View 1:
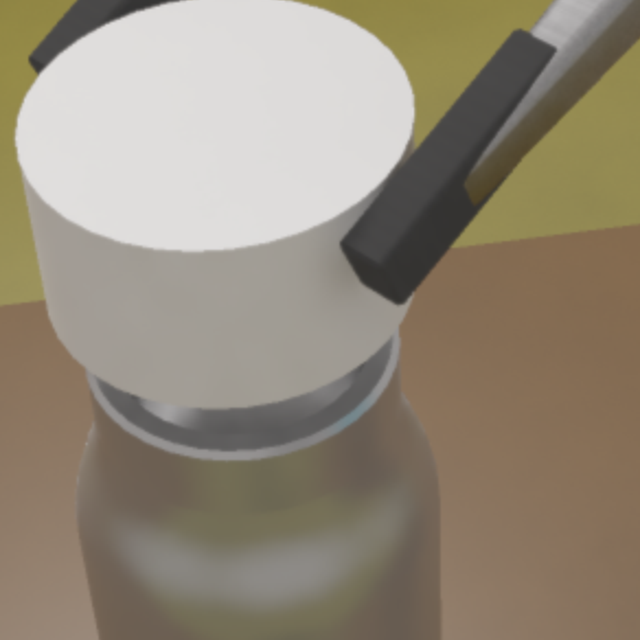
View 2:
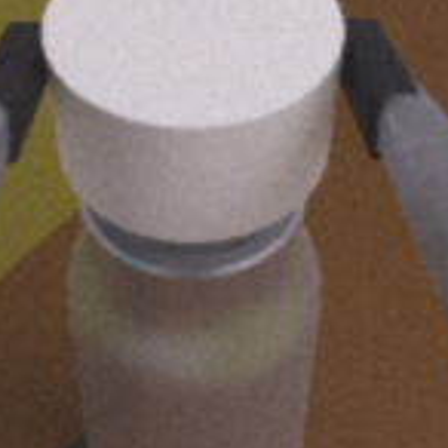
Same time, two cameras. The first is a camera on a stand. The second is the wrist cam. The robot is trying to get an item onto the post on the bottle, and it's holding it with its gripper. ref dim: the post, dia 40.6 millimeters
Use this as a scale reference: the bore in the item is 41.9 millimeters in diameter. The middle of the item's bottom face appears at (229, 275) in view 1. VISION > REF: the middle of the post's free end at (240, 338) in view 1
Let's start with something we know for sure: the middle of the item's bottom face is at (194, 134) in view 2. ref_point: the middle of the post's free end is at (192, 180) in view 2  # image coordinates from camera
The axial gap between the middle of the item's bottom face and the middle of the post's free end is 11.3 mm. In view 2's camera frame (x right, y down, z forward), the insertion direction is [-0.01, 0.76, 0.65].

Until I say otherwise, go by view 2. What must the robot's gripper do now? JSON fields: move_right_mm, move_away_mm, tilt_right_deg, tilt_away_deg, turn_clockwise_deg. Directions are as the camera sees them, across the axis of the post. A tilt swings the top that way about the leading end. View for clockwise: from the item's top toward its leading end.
{"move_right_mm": -0.3, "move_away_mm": -0.4, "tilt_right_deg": 0, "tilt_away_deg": 0, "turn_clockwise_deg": 0}
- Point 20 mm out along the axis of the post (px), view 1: (228, 222)
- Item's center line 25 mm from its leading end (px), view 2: (193, 21)
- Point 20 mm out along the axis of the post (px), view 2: (192, 99)
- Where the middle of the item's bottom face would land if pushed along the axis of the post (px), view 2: (194, 178)
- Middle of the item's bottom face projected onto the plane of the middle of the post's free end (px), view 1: (236, 339)
